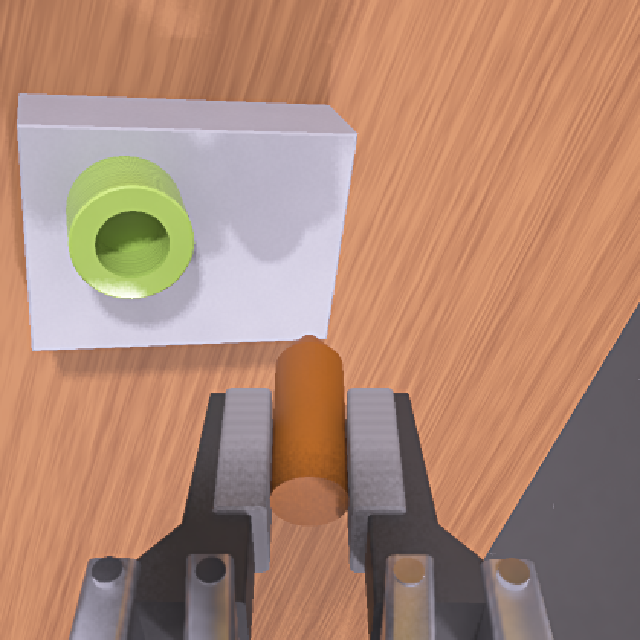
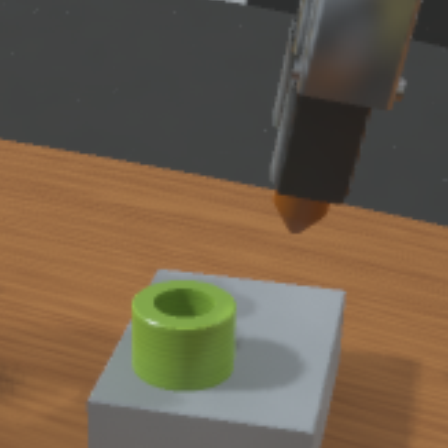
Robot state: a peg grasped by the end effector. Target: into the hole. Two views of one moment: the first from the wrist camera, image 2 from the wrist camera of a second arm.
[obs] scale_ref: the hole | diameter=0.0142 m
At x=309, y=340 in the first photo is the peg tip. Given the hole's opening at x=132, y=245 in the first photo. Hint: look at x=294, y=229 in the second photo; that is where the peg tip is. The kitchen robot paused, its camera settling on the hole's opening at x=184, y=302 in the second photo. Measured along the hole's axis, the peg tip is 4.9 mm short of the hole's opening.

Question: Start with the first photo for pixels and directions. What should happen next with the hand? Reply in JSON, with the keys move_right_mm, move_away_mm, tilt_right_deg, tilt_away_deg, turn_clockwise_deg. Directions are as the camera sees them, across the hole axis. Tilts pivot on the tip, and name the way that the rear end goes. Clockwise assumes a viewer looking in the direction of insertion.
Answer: {"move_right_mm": -26.2, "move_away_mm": -32.6, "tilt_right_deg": 17, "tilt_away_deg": -4, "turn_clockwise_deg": 0}
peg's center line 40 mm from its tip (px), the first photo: x=309, y=491
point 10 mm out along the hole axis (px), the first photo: x=137, y=269
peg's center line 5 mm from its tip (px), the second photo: x=298, y=214
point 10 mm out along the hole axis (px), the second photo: x=184, y=263
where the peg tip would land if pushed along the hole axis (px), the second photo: x=293, y=246
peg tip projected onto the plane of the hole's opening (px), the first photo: x=303, y=329
